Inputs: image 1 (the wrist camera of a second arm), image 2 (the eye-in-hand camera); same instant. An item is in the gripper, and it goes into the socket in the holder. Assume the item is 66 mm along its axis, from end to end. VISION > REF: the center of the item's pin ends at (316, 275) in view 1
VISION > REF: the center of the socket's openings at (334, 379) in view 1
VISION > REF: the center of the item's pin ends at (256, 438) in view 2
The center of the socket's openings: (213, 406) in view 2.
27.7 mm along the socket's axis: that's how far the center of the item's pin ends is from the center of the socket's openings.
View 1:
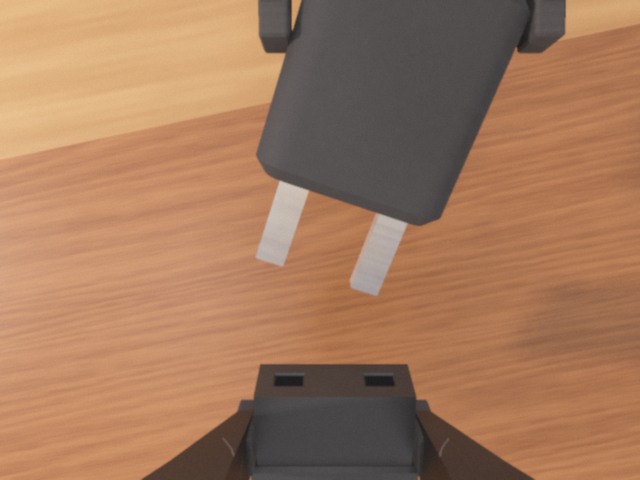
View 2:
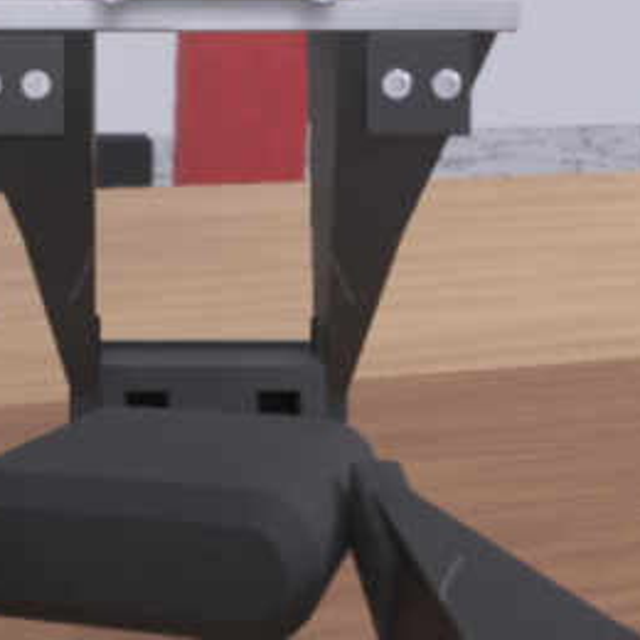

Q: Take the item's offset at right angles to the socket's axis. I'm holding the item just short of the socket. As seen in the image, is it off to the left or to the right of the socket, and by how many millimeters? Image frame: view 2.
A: To the right, 4 mm

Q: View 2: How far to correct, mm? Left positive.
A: 4 mm
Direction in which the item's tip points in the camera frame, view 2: [0.32, 0.11, 0.94]

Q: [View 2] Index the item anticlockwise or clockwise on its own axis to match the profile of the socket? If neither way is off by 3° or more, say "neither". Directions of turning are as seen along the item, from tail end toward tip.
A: neither
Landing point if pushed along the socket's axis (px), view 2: (237, 405)
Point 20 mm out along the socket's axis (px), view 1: (334, 305)
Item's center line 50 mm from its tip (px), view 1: (399, 48)
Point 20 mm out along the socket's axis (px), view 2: (222, 428)
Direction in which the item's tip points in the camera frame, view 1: [-0.32, 0.89, 0.33]
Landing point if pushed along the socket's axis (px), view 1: (317, 379)

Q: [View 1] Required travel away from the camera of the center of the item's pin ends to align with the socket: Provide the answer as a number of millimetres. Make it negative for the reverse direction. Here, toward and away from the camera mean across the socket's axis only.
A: 0
